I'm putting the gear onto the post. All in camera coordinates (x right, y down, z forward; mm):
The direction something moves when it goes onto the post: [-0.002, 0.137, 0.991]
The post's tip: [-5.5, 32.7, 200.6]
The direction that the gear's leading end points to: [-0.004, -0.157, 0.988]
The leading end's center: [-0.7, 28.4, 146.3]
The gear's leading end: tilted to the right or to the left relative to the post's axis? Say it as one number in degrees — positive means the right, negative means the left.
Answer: 0
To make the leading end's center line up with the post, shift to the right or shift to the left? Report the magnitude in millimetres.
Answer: Left, 5 mm
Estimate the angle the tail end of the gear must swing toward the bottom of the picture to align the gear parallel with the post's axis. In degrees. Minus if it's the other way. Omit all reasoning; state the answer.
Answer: -17
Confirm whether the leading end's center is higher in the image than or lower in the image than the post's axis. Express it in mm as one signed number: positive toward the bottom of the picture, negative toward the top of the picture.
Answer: 3
